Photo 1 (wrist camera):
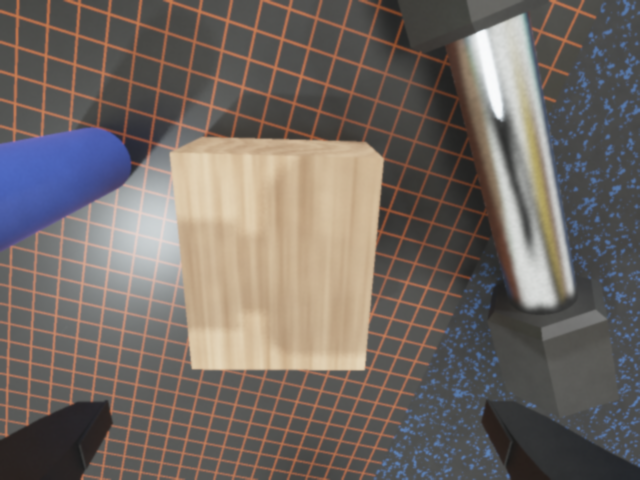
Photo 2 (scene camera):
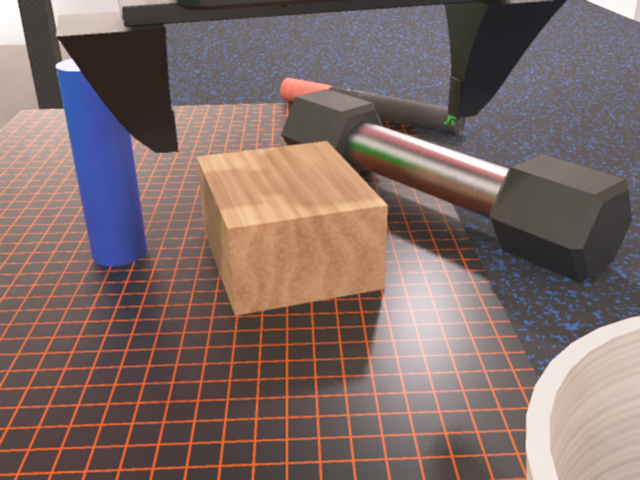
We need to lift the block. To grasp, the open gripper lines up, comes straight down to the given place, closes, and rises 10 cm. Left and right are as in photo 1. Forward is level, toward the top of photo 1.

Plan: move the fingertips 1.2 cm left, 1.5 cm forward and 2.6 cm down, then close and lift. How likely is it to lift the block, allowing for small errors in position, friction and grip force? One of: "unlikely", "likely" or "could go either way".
unlikely

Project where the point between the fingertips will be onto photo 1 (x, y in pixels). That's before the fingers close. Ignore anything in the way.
(264, 316)

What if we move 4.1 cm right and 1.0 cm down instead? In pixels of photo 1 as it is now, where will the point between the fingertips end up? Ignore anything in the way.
(435, 382)

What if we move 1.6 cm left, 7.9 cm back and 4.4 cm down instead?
(269, 473)

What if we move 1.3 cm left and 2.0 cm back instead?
(259, 463)

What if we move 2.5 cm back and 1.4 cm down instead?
(301, 437)

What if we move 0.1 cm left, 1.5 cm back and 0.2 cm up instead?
(299, 457)

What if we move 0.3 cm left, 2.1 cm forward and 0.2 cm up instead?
(288, 354)
